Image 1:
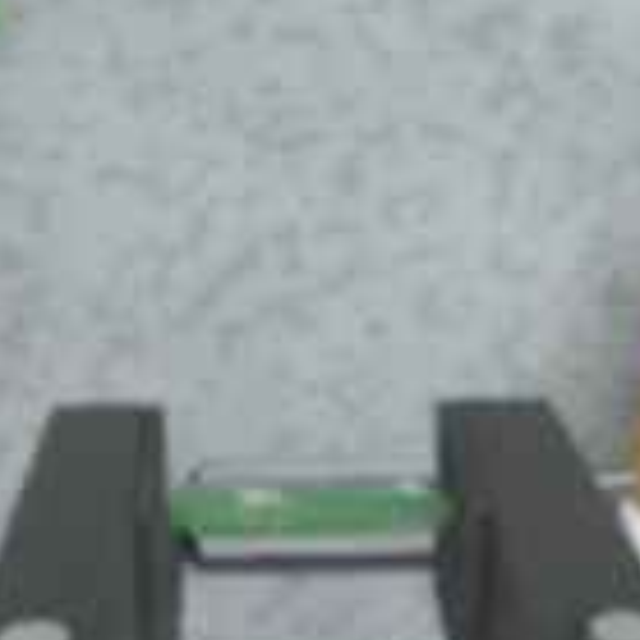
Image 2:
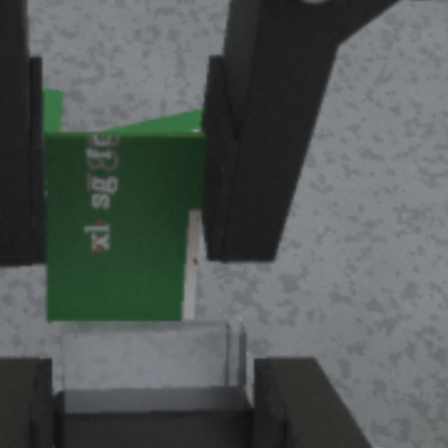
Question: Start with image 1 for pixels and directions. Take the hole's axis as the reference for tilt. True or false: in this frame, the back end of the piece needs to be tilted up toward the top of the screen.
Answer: True
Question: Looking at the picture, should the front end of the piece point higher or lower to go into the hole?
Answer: lower
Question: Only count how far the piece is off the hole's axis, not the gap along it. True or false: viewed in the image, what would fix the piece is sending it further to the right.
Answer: True
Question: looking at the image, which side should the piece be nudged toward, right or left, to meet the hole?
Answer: right
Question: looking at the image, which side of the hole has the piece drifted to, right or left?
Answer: left
